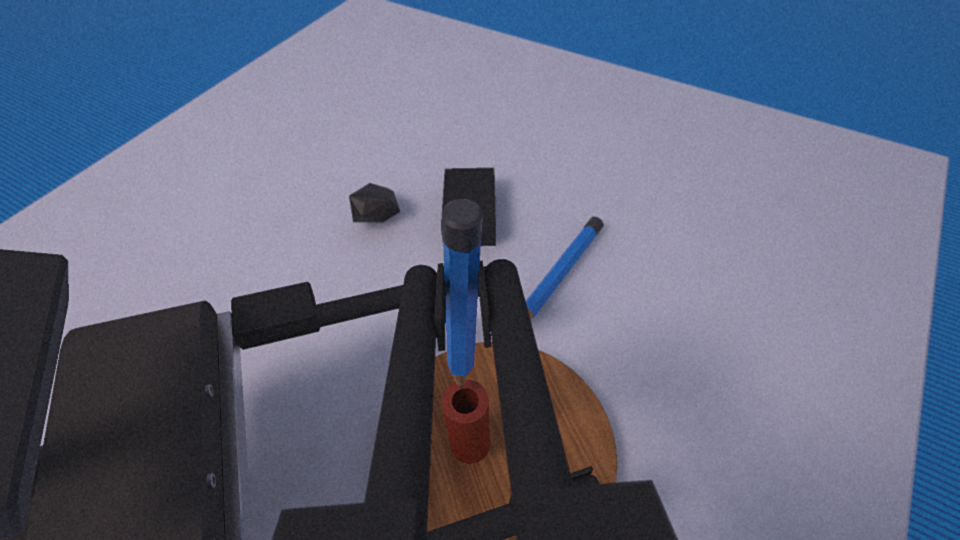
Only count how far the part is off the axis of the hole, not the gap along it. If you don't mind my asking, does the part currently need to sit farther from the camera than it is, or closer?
closer
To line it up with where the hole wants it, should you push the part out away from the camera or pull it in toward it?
Pull in
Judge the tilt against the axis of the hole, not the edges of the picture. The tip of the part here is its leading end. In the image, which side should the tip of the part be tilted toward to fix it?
Right
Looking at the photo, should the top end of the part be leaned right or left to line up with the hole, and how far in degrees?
Left, 3°
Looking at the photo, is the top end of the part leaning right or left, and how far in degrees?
Right, 3°
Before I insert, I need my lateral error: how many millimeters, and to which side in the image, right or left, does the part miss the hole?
1.4 mm, left
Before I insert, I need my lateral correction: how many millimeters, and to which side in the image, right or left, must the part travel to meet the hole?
1.4 mm, right
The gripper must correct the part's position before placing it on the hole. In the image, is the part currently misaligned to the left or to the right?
To the left
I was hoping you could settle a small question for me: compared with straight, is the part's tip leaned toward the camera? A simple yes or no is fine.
No
